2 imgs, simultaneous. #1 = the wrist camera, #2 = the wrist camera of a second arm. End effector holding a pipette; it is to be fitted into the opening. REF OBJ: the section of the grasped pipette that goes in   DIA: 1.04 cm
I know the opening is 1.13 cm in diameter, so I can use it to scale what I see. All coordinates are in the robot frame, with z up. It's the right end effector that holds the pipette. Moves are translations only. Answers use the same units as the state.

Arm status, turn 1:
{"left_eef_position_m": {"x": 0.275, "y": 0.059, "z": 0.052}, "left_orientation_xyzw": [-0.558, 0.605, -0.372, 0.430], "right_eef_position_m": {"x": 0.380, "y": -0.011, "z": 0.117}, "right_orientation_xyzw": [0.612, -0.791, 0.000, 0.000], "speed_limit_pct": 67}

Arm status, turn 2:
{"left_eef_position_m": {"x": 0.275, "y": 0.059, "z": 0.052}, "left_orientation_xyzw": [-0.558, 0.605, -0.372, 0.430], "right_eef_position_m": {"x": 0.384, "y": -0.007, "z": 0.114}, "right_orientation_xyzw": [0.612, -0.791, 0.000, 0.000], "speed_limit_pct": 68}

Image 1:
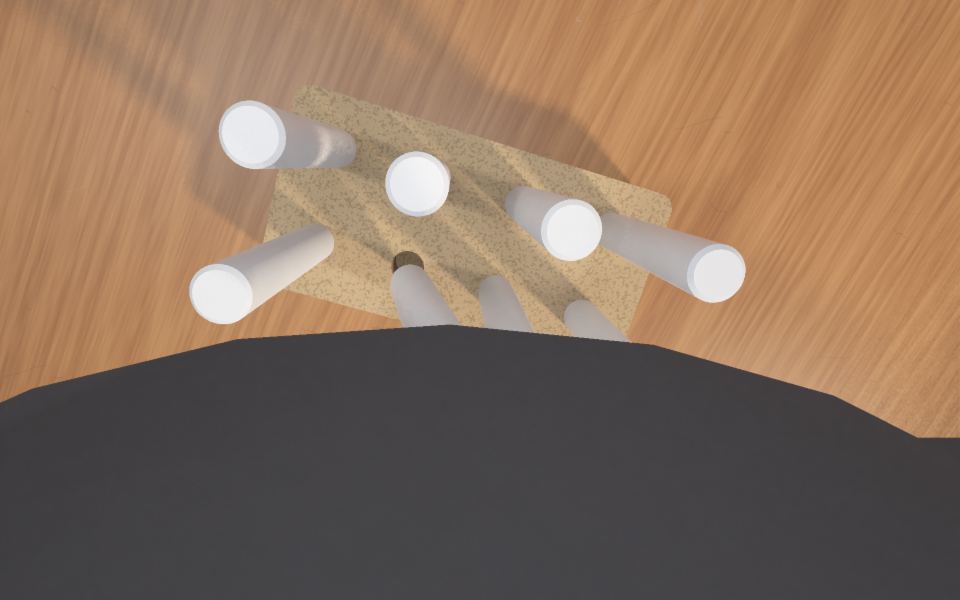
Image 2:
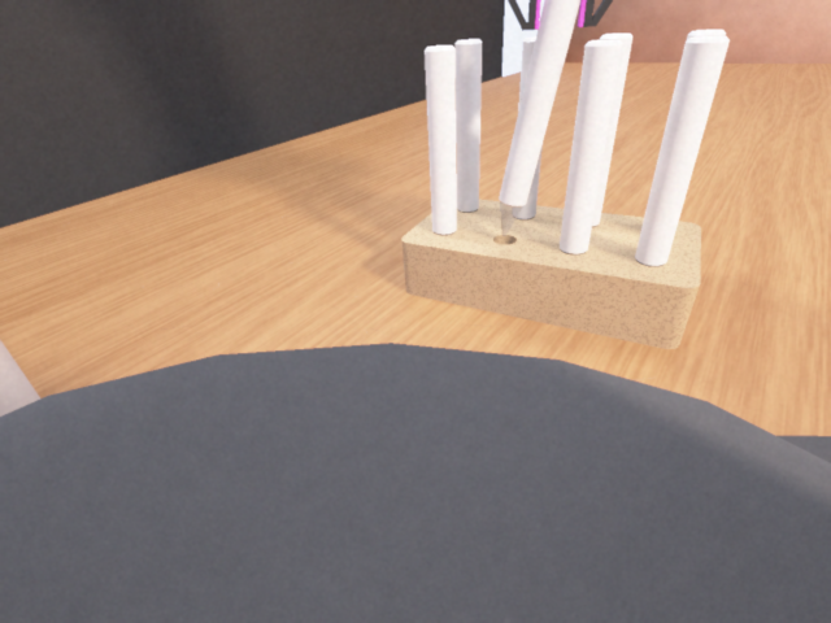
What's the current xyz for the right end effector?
{"x": 0.384, "y": -0.007, "z": 0.114}

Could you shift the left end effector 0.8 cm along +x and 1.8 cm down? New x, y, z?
{"x": 0.283, "y": 0.059, "z": 0.034}

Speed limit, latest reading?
68%
